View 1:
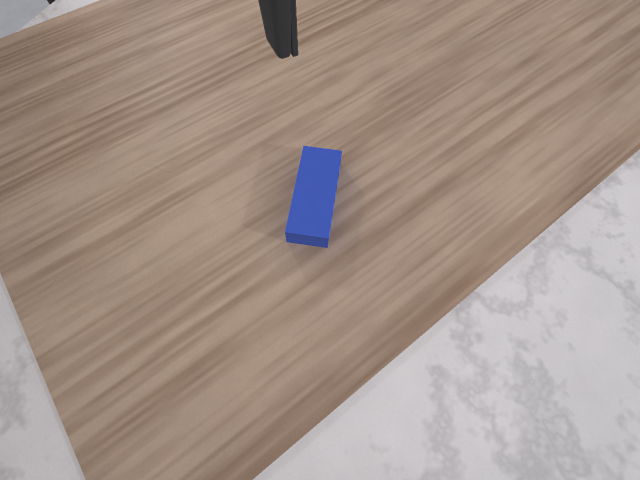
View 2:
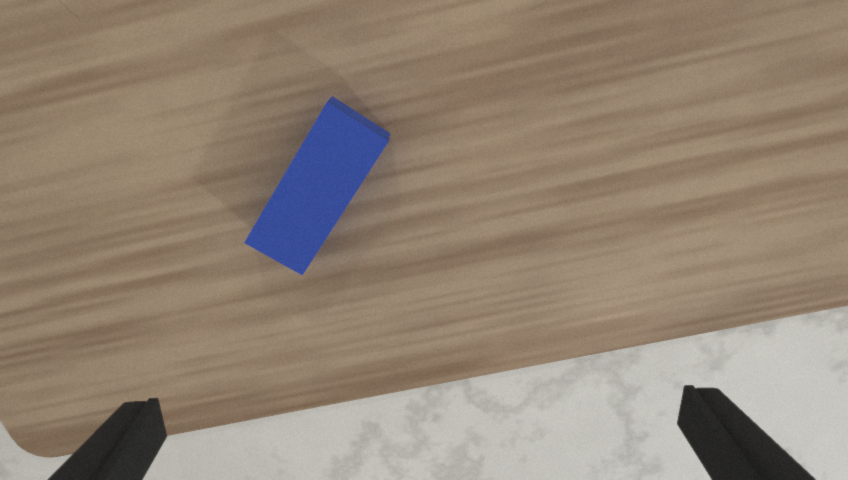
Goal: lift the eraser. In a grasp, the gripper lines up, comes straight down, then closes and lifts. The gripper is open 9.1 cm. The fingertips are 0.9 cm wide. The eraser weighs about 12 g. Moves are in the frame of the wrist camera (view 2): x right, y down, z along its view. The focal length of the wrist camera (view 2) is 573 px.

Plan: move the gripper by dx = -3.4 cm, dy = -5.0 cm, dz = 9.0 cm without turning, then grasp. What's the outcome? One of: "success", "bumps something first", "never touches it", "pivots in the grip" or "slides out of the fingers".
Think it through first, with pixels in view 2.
Open fingertips: (184, 182) and (458, 176)
Their height above the table: 0.3 cm
Way in: clear.
The fingers overlap it by 0.9 cm from their tips.
Width at the pads: 3.2 cm
Once gripped, the pads press on it about 10° from head-on.
Weight: about 12 g
Center of mass: (316, 188), 0.3 cm horizontally from the middle of where it's gripped
The pads can hold that.
Answer: success
